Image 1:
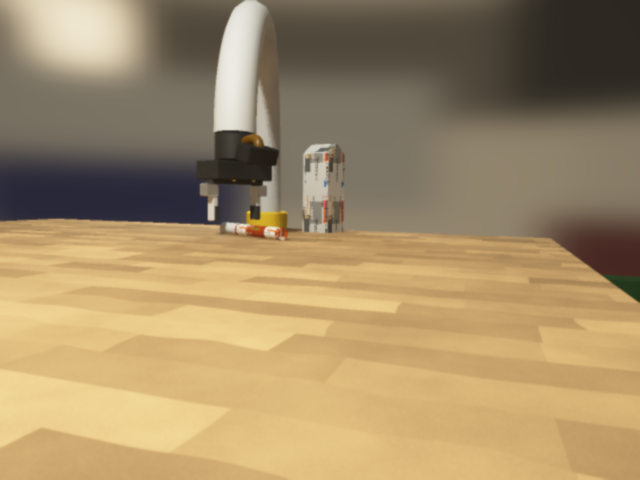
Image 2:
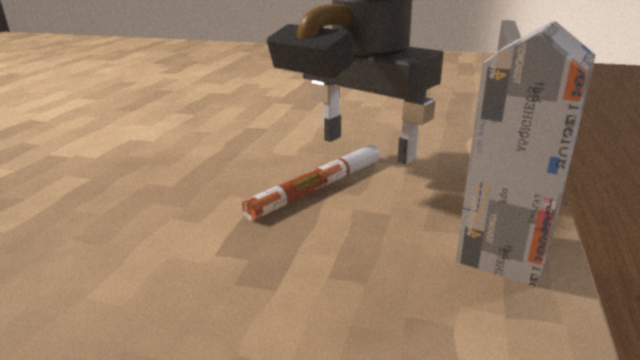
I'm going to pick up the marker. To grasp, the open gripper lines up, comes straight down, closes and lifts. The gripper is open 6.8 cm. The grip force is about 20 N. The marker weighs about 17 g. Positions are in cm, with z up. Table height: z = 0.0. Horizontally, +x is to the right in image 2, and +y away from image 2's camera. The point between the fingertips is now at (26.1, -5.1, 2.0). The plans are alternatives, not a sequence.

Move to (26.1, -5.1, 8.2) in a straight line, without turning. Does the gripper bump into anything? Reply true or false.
false

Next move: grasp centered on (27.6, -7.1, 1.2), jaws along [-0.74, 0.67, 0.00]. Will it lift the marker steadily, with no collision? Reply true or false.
false

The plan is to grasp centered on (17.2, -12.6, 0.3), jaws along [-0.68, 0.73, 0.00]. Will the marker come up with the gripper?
Yes
